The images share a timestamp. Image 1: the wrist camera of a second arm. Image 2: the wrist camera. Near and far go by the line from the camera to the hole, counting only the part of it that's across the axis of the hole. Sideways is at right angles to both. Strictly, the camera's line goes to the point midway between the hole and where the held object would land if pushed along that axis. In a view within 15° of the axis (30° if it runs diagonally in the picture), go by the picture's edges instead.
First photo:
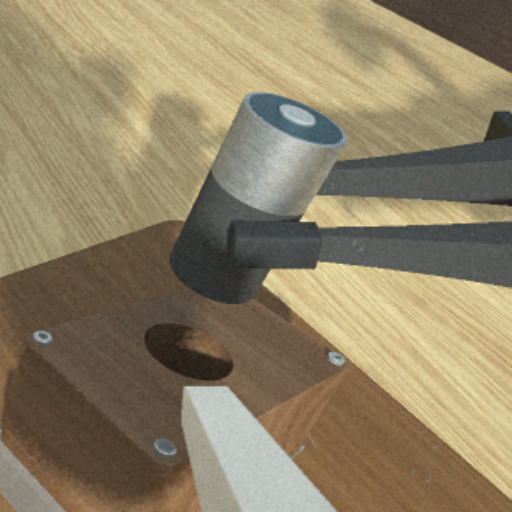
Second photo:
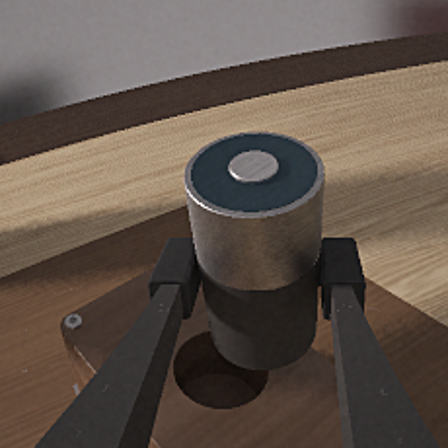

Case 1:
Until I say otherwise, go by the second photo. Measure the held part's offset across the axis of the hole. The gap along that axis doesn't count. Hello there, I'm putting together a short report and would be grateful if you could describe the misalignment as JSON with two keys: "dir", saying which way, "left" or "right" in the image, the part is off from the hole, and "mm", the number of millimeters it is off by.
{"dir": "right", "mm": 12.3}
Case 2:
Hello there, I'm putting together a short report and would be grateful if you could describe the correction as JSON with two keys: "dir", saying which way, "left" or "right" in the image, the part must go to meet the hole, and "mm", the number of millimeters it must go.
{"dir": "left", "mm": 12.3}
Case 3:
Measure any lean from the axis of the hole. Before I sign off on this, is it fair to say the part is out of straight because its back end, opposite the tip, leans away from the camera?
No
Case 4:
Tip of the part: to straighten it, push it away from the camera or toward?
Toward
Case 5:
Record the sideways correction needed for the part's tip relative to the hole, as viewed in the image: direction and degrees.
Left, 8°
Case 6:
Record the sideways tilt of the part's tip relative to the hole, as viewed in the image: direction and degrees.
Right, 8°
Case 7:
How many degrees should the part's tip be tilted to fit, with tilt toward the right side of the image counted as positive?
-8°
